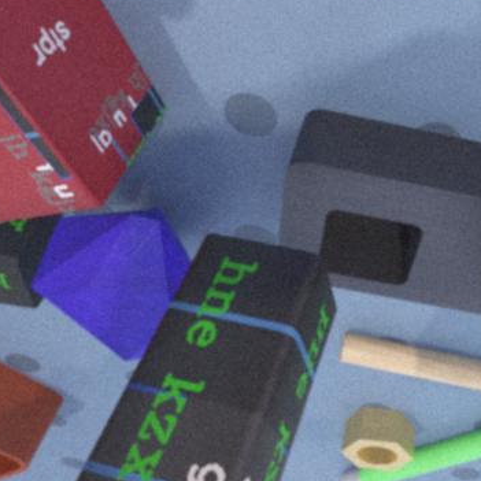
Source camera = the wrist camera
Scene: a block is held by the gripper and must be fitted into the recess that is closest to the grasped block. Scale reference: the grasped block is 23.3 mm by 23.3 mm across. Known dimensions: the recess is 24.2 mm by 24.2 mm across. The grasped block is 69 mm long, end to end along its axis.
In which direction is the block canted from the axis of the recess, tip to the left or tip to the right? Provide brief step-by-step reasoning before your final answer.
Tip at (274, 274)
30 mm back along its center line: (207, 434)
If it were straight, that would be at (229, 426)
The difference has a component of 23.5 px to the left
At about 6.38 px/mm, that's 23.5 / 6.38 = 3.7 mm
Its rear end leans asin(3.7 / 30) = 7° that way, so its tip points to the right
So: right
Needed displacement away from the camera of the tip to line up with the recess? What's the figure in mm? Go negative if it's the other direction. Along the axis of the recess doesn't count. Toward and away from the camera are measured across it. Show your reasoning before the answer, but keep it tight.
Tip at (274, 274), recess at (368, 249)
Gap along the axis ≈ 27.8 mm
Pushed straight in, it lands at (303, 178)
Its miss has a component of 56.5 px nearer to the camera
Scale that way ≈ 2.85 px/mm
Offset = 56.5 / 2.85 = 19.8 mm
So: 19.8
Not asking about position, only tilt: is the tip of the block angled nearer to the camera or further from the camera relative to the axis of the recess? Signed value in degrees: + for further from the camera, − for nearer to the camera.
-12
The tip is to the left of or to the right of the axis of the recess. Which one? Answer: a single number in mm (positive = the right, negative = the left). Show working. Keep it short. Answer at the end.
Tip at (274, 274), recess at (368, 249)
Gap along the axis ≈ 27.8 mm
Pushed straight in, it lands at (303, 178)
Its miss has a component of 78.5 px to the left
Scale that way ≈ 4.15 px/mm
Offset = 78.5 / 4.15 = 18.9 mm
So: -18.9
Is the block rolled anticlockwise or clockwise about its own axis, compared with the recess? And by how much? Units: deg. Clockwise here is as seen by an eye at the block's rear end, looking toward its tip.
12 deg anticlockwise
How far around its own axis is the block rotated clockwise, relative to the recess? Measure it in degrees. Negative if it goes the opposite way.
-12
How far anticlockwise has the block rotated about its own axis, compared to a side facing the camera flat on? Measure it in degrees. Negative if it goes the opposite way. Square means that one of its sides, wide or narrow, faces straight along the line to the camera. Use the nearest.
22
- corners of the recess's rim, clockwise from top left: (327, 207), (425, 227), (405, 287), (315, 270)
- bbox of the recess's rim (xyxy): [315, 207, 425, 287]
